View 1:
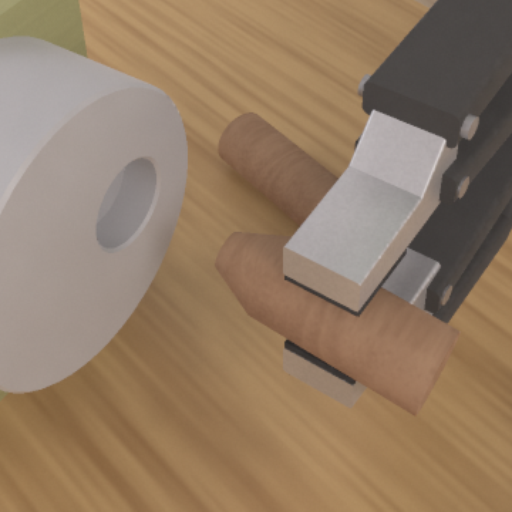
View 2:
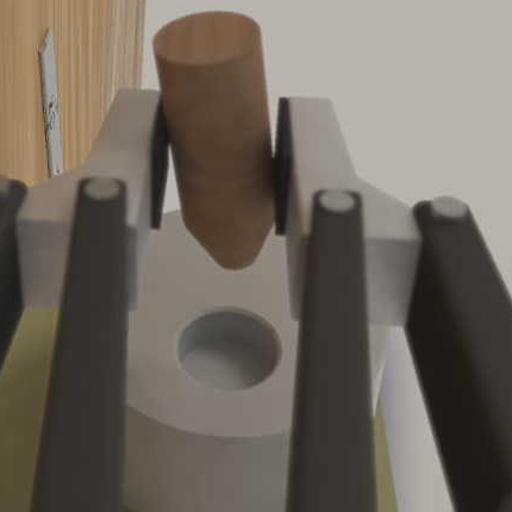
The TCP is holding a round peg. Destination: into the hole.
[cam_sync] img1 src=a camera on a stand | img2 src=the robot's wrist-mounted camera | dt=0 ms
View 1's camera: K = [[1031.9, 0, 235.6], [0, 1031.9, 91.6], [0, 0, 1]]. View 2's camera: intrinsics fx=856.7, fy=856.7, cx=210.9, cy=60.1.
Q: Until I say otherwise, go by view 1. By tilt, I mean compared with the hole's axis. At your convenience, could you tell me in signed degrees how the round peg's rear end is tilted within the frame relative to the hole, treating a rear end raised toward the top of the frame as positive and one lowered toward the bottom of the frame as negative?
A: -4°
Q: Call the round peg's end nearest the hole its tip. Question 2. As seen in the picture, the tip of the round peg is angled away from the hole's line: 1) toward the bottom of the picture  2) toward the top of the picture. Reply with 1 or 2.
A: 2
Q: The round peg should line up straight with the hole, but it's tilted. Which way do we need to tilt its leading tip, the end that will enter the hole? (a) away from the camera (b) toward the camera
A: a
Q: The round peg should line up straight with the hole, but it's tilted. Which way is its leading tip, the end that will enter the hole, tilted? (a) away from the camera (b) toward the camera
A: b
